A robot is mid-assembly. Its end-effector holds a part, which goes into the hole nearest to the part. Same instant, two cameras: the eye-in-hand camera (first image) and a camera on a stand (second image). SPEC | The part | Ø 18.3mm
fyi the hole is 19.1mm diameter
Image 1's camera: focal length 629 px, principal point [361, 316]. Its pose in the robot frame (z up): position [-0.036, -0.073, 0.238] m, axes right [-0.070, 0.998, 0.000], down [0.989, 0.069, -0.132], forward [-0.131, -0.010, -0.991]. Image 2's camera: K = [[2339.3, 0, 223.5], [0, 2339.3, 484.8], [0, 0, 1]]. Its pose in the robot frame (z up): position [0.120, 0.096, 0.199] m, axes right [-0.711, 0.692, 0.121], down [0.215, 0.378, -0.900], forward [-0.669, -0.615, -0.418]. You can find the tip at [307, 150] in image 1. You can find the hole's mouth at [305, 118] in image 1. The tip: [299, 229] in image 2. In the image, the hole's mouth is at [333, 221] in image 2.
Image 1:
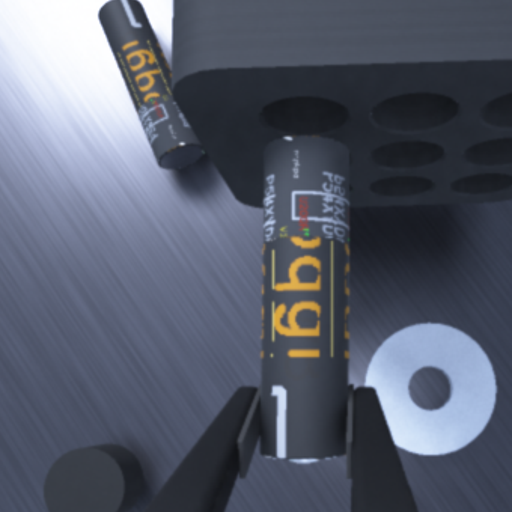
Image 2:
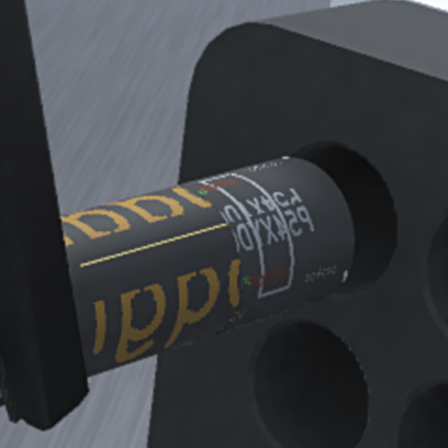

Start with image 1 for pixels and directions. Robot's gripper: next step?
It's lined up and straight, so guide it straight in.
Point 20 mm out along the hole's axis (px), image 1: [307, 206]
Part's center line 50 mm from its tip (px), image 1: [305, 381]
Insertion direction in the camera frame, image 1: [-0.03, -0.99, 0.13]
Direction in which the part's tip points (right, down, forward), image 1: [0.00, -0.99, 0.10]
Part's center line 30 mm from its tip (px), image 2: [132, 279]
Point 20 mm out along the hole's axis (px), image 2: [233, 249]
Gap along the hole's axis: 7.4 mm
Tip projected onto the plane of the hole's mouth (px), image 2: [334, 219]
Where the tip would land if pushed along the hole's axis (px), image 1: [306, 118]
